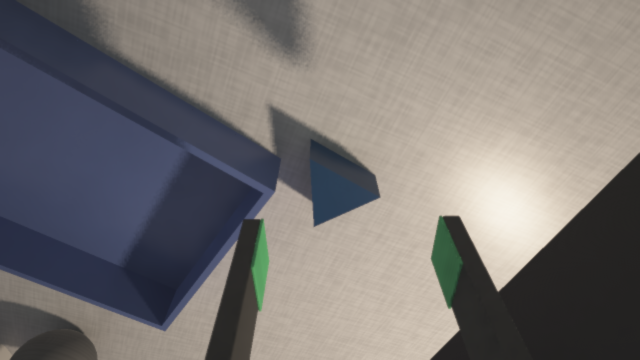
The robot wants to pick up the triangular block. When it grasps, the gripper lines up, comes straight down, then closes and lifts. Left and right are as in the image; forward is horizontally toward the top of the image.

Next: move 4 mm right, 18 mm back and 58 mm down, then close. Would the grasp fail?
No

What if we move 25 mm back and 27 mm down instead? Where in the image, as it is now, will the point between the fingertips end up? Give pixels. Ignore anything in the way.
(344, 240)

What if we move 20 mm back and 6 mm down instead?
(347, 263)

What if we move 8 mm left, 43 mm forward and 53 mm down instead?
(328, 89)

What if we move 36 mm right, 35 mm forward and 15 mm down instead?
(445, 143)

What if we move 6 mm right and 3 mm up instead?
(365, 245)

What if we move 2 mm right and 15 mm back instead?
(354, 266)

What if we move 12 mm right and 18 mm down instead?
(375, 211)

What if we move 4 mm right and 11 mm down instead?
(358, 221)
